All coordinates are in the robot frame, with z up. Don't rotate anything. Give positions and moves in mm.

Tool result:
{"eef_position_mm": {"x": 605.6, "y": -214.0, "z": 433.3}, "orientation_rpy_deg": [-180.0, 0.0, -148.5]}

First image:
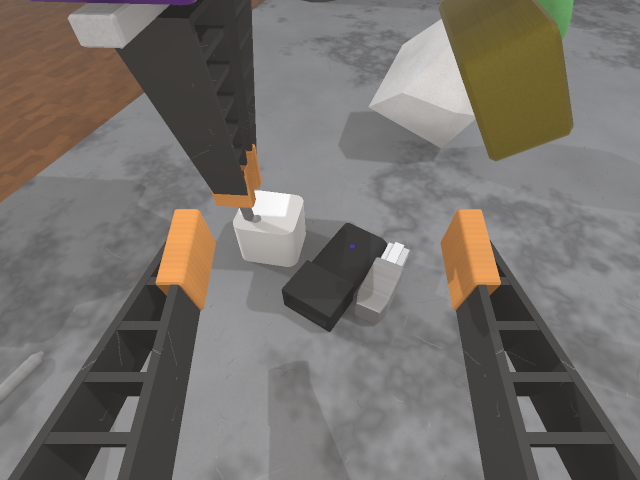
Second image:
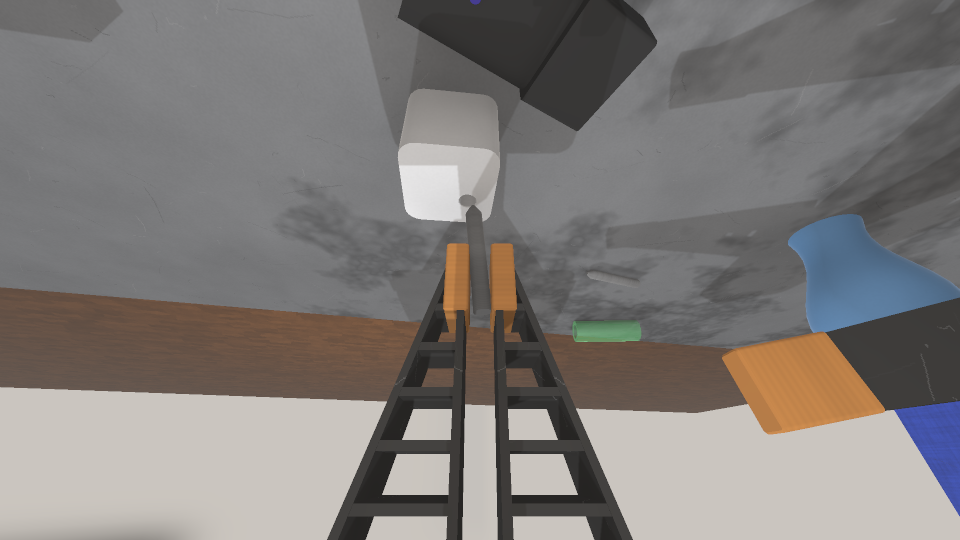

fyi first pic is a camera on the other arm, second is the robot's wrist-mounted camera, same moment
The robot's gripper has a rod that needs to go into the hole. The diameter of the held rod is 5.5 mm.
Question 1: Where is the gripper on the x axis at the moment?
605.6 mm

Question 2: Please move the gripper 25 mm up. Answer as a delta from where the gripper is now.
{"x": 0.0, "y": 0.0, "z": 25.0}

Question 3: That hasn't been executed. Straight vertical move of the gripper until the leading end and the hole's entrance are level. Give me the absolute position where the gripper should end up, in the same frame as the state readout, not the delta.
{"x": 605.6, "y": -214.0, "z": 433.1}
